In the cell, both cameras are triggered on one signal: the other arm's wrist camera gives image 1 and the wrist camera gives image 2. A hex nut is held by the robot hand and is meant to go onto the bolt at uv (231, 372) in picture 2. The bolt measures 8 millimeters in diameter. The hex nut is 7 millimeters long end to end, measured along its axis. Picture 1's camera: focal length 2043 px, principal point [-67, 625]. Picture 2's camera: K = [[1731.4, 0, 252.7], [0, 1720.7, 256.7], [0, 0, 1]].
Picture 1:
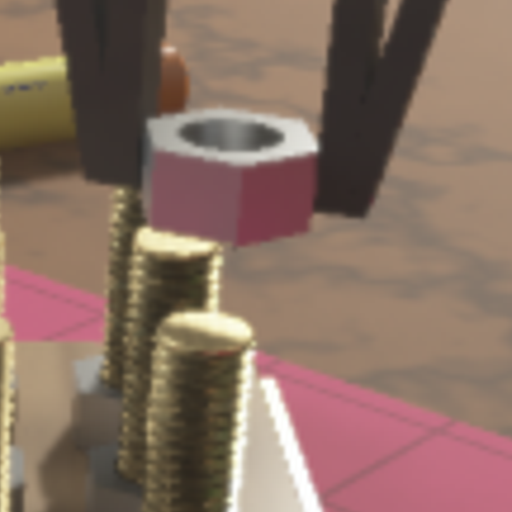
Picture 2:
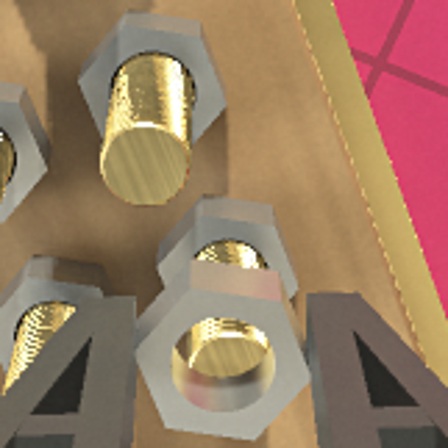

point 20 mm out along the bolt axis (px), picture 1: [227, 81]
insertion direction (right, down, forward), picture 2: [-0.03, -0.37, 0.93]

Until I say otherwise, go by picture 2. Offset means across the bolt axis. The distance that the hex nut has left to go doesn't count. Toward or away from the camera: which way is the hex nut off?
Toward the camera

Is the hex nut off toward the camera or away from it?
toward
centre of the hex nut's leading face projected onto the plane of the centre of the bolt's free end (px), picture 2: [221, 300]
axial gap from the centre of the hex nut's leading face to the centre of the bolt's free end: 7 mm
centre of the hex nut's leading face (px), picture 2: [222, 331]
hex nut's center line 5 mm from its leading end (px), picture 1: [228, 157]
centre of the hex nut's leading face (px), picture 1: [223, 217]
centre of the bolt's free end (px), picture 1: [205, 330]

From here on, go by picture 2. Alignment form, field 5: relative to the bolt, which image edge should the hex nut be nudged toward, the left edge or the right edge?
Right edge

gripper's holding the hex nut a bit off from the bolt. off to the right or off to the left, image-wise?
to the left
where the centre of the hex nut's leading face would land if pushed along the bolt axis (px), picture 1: [215, 298]

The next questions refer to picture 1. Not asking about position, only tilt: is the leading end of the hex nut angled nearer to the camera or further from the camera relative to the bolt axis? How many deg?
0°
